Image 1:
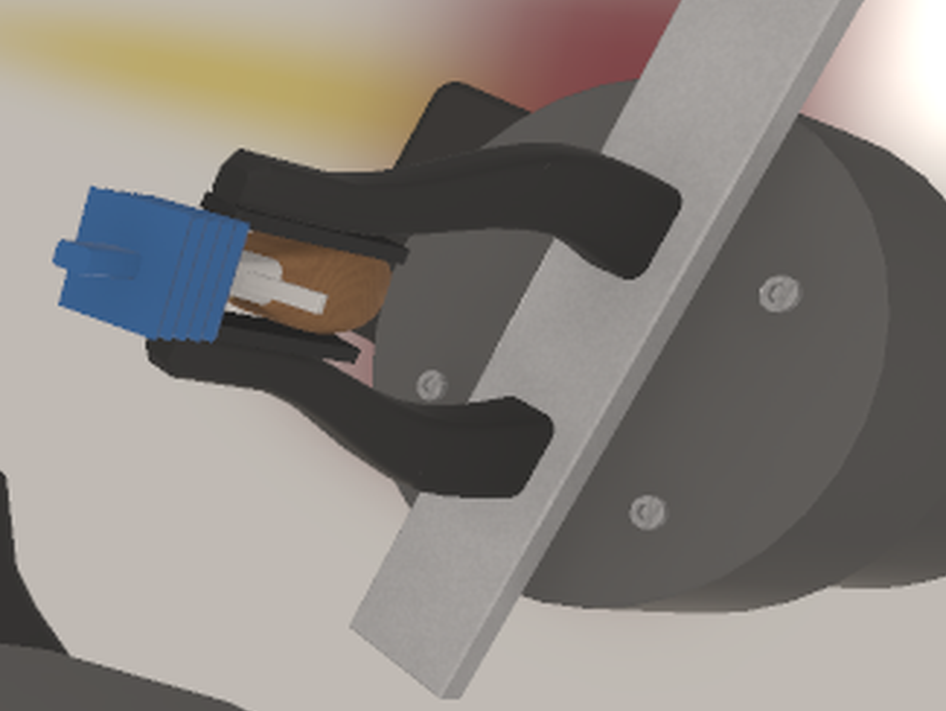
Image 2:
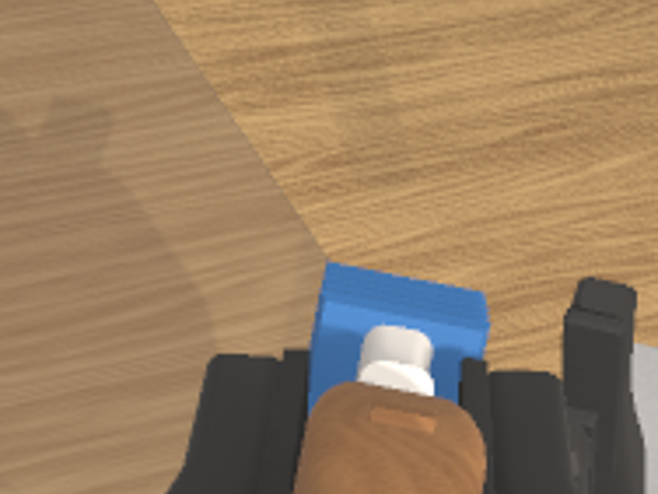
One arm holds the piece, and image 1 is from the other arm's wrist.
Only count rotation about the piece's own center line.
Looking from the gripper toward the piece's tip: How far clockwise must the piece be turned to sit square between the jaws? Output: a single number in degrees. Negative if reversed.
-8

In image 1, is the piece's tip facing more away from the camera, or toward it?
toward
